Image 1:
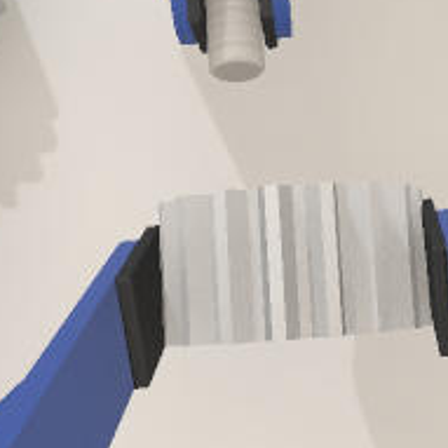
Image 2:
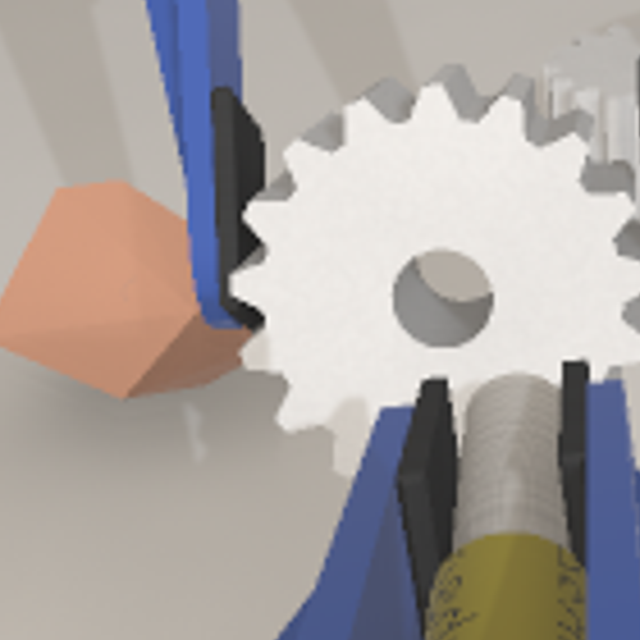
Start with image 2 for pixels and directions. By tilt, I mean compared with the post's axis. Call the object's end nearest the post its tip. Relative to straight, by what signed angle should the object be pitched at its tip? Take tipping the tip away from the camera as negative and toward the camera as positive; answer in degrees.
-11°
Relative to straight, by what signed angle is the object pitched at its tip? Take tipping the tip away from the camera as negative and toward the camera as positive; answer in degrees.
+11°
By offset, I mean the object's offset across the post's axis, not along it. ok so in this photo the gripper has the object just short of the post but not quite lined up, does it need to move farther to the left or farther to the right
farther to the right
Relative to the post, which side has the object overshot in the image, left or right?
Left
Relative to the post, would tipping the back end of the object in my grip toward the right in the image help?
No
